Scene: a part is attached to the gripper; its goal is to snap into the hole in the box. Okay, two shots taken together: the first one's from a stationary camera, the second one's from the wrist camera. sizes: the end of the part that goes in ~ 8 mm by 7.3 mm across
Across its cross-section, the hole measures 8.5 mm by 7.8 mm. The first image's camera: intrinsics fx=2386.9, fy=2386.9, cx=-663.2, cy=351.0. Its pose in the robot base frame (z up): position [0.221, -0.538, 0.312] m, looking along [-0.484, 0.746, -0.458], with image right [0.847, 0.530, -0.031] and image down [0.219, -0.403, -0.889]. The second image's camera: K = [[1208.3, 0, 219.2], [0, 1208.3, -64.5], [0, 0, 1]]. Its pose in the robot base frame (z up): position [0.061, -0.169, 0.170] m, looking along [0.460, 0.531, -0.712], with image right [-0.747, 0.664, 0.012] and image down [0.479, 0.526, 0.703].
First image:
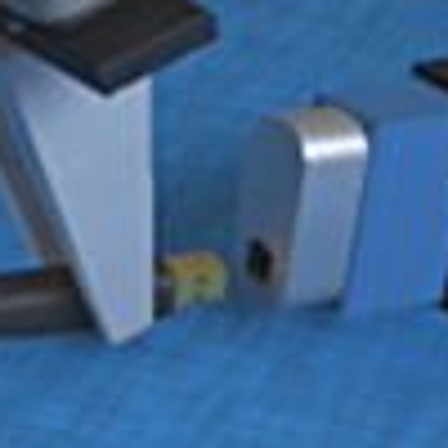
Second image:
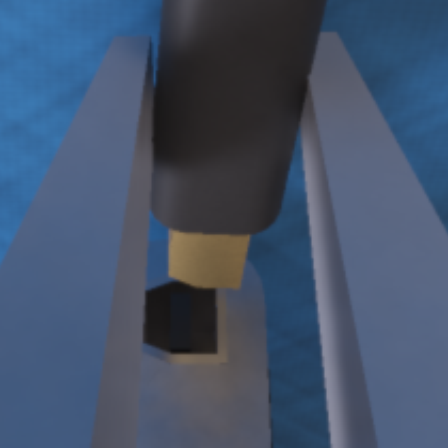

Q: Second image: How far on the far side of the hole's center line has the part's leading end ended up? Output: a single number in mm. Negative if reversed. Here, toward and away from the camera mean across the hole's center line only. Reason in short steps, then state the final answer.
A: The second image: tip at (203, 254), hole at (180, 316)
The first image: tip at (217, 276), hole at (259, 262)
Let g be the gap along the axis, d the offset away from the second image's camera, and s the offset to the right in the second image
s ≈ 2.4 mm
In the second image it looks 6.2 mm out along the axis: 0.47 g + 0.88 d - 0.02 s = 6.2
In the first image it looks 8.2 mm out along the axis: 0.83 g + 0.27 d + 0.48 s = 8.2
Solving: g = 7.5 mm, d = 3.1 mm
=> 3.1
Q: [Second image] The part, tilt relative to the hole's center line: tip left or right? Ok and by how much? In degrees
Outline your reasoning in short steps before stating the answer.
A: Tip at (203, 254)
30 mm back along its center line: (231, 67)
If it were straight, that would be at (207, 72)
The difference has a component of 24.6 px right
At about 11.47 px/mm, that's 24.6 / 11.47 = 2.1 mm
Its tail end leans asin(2.1 / 30) = 4° that way, so its tip points left
=> 4° left
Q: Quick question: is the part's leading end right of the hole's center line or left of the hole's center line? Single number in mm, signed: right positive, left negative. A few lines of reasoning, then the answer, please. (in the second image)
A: Tip at (203, 254), hole at (180, 316)
Gap along the axis ≈ 7.4 mm
Pushed straight in, it lands at (202, 290)
Its miss has a component of 22.3 px right
Scale that way ≈ 9.28 px/mm
Offset = 22.3 / 9.28 = 2.4 mm
=> 2.4
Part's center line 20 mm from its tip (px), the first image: (123, 289)
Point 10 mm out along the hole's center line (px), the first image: (214, 269)
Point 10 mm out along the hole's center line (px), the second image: (180, 268)
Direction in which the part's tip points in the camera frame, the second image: [-0.09, 0.72, 0.68]
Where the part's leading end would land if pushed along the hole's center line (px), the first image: (250, 271)
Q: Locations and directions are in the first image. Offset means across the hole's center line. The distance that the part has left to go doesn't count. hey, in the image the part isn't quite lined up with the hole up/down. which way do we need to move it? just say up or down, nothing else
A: up
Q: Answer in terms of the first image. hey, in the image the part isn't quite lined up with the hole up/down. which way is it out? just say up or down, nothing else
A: down
